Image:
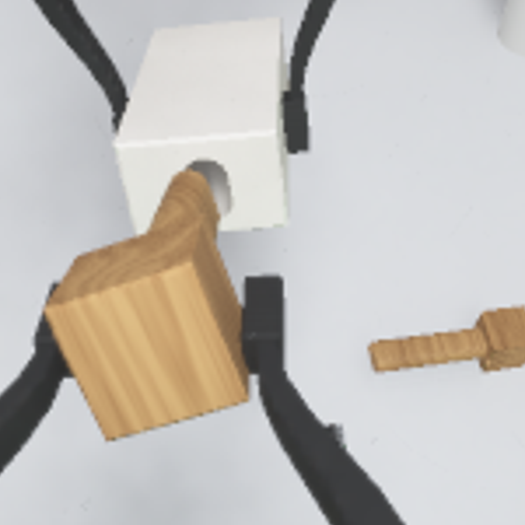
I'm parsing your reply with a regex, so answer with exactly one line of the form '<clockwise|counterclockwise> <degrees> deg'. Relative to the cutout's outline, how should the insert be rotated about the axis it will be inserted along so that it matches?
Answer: clockwise 13 deg
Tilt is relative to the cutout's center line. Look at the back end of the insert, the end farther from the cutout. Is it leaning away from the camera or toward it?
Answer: Toward it
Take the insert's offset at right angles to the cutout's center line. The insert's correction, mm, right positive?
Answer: 3.2 mm
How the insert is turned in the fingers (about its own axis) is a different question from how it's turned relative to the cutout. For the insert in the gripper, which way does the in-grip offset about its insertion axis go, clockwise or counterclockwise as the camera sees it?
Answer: counterclockwise
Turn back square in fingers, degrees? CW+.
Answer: +16°
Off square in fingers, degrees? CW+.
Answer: -16°
